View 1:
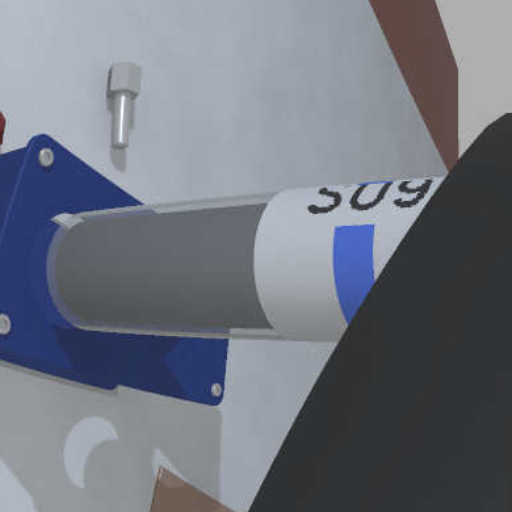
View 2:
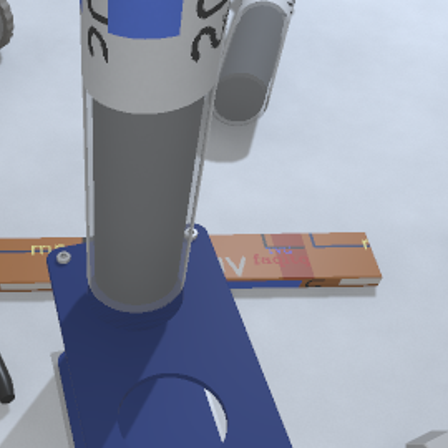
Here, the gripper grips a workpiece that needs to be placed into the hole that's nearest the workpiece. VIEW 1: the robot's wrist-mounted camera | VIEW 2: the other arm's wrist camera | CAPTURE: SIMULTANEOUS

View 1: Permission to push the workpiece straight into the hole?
Yes. It's lined up and straight, so slide it straight in.
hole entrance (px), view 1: (72, 271)
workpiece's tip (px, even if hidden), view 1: (87, 271)
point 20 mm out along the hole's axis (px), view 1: (117, 270)
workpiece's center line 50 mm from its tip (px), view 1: (232, 267)
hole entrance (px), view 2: (134, 292)
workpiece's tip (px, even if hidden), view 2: (135, 276)
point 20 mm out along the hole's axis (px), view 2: (137, 246)
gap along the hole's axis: 7 mm
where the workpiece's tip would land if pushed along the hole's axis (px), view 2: (134, 292)
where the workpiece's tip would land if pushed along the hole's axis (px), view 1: (72, 271)
